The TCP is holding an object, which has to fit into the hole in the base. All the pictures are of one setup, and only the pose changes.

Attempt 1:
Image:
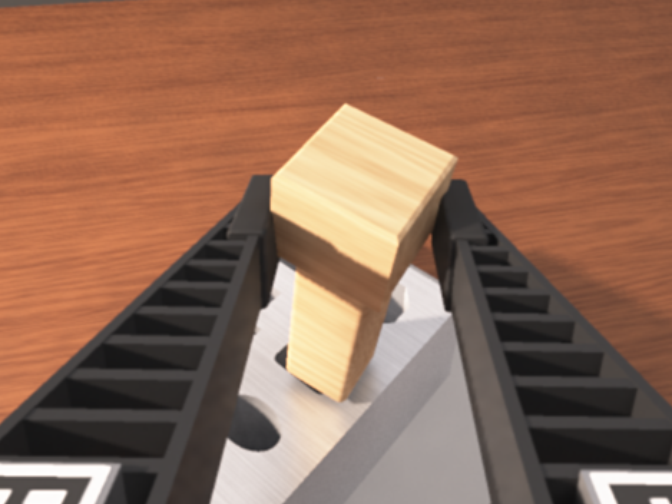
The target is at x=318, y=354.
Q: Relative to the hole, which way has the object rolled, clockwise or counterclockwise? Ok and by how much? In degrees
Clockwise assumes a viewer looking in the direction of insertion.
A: 10.1° counterclockwise

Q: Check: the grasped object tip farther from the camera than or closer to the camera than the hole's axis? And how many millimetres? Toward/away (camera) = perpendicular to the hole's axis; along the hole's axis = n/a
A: 5 mm closer

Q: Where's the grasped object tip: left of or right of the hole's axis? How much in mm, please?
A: 4 mm right

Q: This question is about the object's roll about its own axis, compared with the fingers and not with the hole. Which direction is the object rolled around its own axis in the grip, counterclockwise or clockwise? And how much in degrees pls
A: 28.9° clockwise
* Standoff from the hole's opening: 5 mm

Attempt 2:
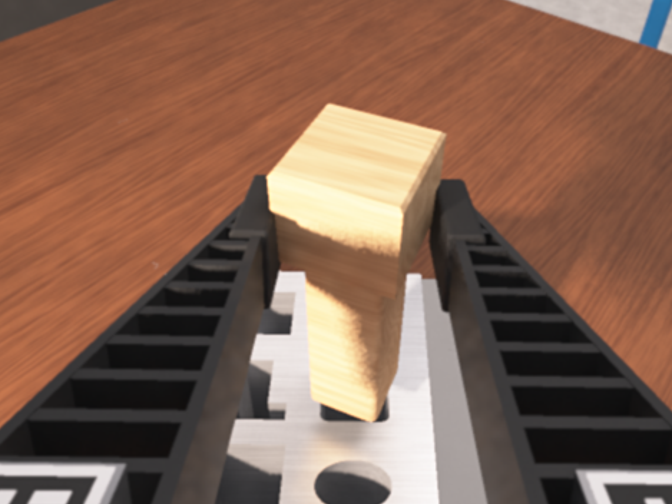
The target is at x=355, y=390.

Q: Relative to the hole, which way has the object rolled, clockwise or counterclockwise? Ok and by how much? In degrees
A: 21.8° clockwise

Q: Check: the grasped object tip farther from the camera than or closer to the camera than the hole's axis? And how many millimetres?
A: 4 mm closer

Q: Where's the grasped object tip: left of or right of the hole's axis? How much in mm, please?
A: 0 mm

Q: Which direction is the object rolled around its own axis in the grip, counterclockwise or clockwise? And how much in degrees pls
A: 21.8° clockwise
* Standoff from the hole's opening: 12 mm

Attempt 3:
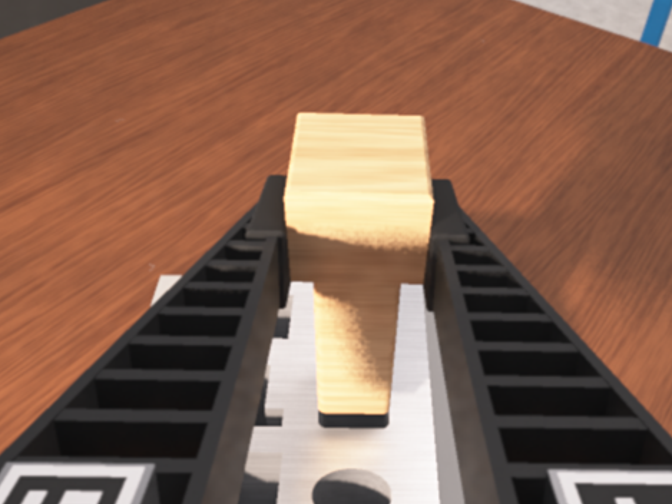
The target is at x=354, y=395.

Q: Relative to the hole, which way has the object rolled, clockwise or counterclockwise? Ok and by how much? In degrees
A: 0.0°

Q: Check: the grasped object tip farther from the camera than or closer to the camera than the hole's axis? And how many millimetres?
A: 0 mm

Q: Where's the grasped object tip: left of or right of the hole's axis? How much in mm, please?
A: 0 mm

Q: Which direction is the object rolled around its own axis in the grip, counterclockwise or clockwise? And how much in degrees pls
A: 0.0°
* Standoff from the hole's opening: 8 mm

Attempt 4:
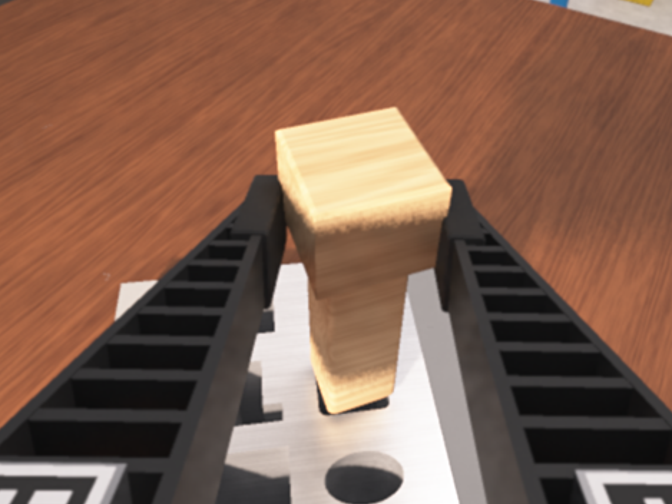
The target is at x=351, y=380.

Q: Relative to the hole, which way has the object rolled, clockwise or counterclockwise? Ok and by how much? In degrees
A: 12.4° counterclockwise

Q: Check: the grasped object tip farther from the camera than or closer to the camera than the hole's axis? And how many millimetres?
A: 0 mm

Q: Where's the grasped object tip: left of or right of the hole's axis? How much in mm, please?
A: 0 mm

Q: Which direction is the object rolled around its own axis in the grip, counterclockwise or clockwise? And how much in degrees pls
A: 21.1° counterclockwise
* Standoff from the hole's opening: 4 mm

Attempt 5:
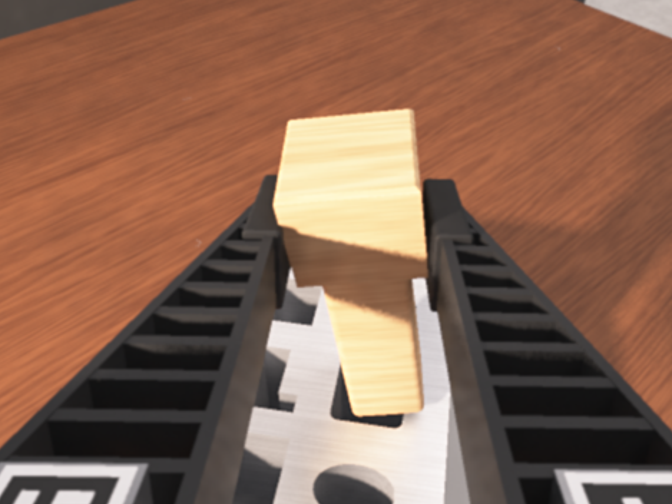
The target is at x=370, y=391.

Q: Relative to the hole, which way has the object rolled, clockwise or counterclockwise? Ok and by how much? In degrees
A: 8.3° counterclockwise

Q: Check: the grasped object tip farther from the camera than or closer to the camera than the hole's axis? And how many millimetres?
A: 2 mm farther

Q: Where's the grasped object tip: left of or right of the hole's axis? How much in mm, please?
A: 5 mm right

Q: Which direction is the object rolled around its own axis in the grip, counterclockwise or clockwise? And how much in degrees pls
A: 0.0°
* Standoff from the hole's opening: 3 mm

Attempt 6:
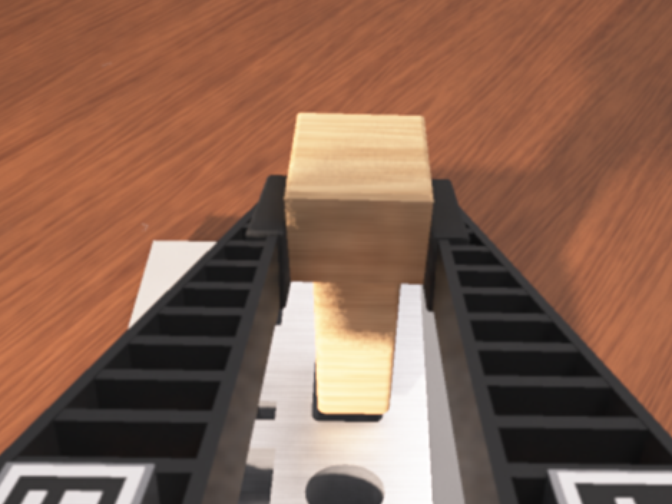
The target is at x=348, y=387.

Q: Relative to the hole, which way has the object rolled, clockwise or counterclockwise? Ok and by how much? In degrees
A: 0.0°

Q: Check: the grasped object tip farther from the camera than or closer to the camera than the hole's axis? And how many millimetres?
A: 0 mm

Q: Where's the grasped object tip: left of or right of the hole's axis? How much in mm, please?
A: 2 mm right

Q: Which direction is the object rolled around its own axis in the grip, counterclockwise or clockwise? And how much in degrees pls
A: 0.0°
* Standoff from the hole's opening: 4 mm

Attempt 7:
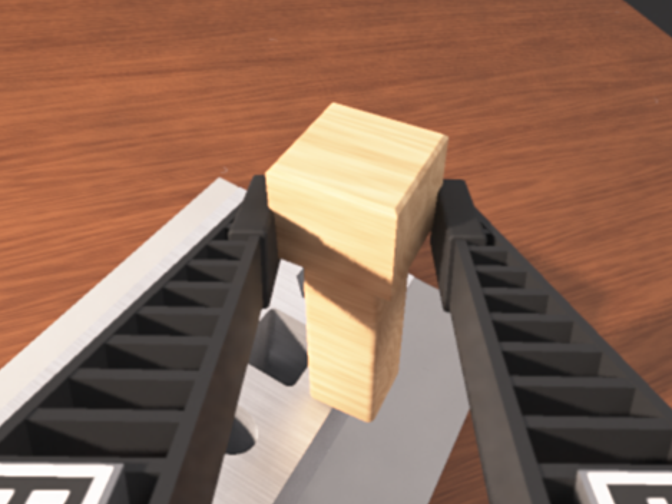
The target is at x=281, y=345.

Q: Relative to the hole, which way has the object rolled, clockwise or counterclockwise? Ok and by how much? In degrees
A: 2.1° counterclockwise

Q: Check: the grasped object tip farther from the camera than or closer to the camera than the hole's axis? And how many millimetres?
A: 8 mm closer

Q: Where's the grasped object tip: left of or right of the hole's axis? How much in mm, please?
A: 25 mm right

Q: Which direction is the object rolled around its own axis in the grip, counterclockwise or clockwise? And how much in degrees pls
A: 25.0° clockwise
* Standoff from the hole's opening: 2 mm

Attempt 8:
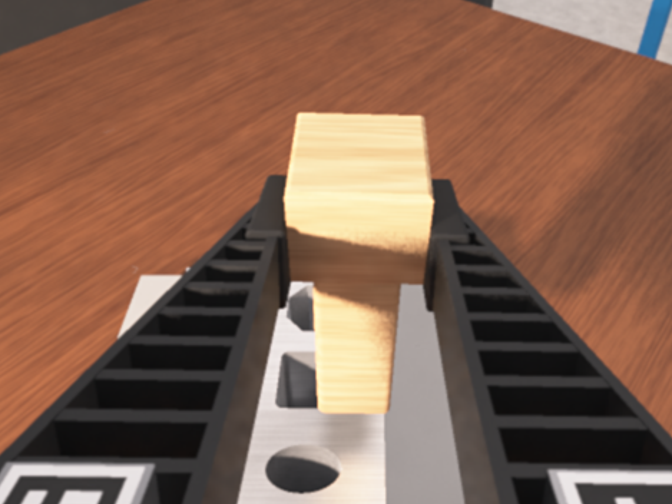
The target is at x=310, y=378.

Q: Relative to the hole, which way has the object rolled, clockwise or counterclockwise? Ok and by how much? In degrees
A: 0.0°

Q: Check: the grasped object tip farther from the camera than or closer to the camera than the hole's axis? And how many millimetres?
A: 12 mm closer

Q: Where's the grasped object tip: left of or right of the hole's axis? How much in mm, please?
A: 14 mm right

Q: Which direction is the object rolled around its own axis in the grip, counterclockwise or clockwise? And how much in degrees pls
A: 0.0°
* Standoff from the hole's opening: 15 mm
